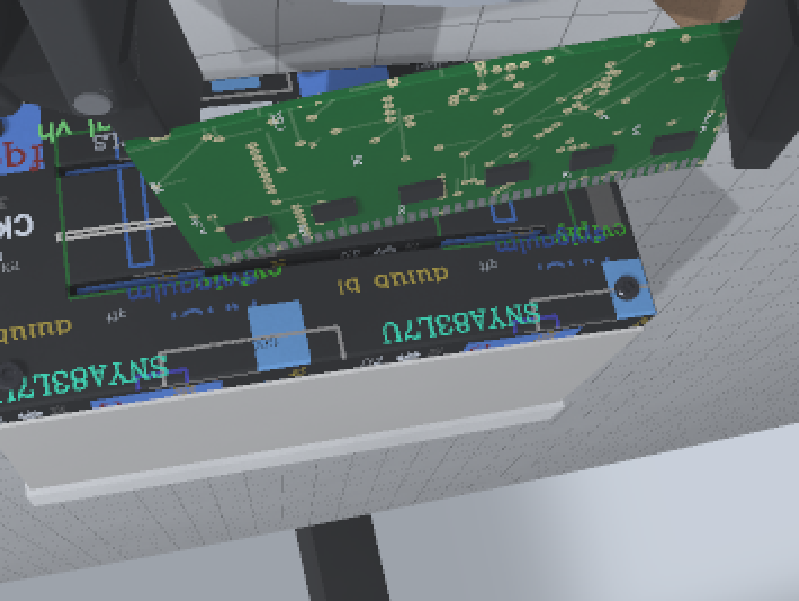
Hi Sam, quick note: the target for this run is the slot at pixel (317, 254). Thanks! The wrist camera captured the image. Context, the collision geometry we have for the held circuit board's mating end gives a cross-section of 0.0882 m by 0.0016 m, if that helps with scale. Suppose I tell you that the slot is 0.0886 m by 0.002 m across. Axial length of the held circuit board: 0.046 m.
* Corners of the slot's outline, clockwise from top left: [78, 282], [537, 224], [540, 234], [79, 293]

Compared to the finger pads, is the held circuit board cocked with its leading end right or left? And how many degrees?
0°

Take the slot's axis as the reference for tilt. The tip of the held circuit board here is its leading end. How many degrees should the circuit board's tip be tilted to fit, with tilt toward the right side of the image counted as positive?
-13°
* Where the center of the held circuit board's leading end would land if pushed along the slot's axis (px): [437, 243]

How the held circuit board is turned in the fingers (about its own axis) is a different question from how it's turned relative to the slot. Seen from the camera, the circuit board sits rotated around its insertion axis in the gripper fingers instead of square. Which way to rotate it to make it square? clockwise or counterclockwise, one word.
clockwise

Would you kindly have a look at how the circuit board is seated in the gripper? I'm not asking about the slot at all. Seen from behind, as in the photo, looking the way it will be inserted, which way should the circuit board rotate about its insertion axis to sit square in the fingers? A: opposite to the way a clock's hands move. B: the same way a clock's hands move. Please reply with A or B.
B
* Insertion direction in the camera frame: [-0.26, 0.29, 0.92]
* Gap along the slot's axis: 14.3 mm

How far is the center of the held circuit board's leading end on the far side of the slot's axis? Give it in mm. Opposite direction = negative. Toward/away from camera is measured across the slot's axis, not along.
11.4

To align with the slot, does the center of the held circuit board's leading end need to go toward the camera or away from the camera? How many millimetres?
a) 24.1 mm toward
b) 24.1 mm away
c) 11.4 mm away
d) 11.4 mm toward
d
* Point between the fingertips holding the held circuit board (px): [462, 114]

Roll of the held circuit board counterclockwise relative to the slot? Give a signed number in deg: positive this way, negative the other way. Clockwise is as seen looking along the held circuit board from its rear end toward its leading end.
-1

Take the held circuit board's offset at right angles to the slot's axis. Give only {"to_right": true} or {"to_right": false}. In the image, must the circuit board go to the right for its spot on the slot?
{"to_right": false}

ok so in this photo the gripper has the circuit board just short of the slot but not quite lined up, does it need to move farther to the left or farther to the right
farther to the left
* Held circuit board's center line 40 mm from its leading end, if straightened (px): [527, 80]

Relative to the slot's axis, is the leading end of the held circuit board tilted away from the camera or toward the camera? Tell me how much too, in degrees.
Away, 9°

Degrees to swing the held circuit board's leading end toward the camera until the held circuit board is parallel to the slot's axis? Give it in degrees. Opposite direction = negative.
9
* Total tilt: 15°
